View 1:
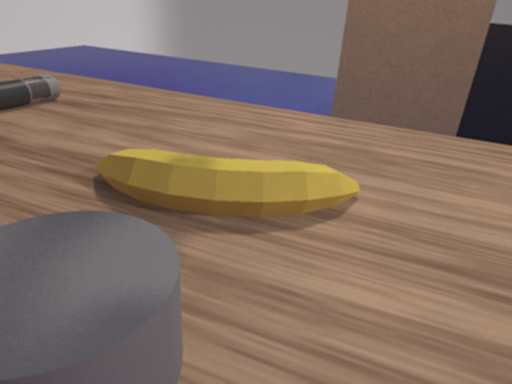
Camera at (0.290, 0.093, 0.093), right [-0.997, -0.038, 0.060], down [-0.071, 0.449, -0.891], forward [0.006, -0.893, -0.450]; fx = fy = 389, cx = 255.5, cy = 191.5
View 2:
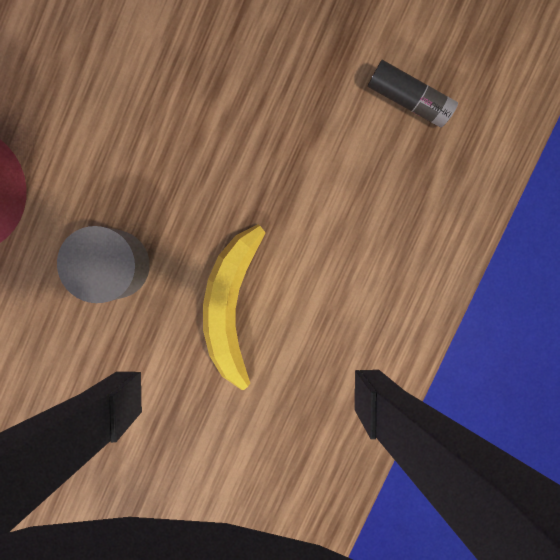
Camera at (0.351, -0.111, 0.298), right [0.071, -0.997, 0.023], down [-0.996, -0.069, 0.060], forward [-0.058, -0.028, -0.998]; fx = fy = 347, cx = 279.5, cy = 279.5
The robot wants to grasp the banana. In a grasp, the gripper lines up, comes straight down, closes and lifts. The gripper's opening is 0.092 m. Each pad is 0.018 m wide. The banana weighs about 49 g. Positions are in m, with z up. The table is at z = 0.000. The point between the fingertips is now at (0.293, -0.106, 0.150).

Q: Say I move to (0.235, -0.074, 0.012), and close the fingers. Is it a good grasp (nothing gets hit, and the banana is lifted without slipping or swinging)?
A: No
